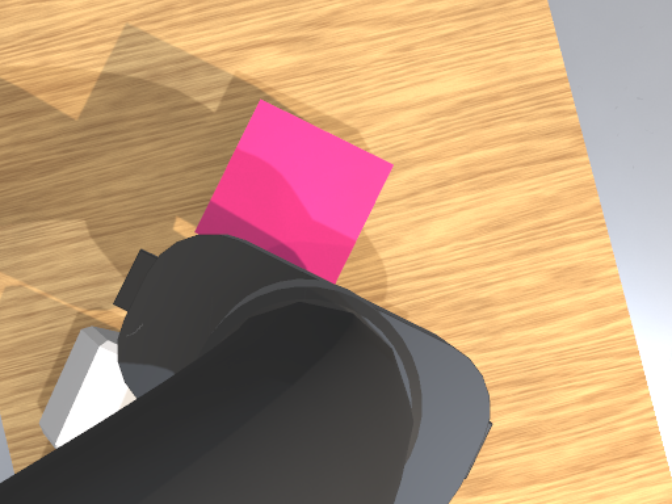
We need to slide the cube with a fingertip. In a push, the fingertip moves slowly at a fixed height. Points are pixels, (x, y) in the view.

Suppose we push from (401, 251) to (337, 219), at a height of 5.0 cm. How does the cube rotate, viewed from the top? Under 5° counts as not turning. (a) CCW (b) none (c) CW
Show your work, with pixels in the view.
In the view, it goes mostly left.
The center of mass is at (294, 200).
The push's line passes through the center of mass.
Pushing left, through the center of mass, slides it with almost no turn.
Answer: b
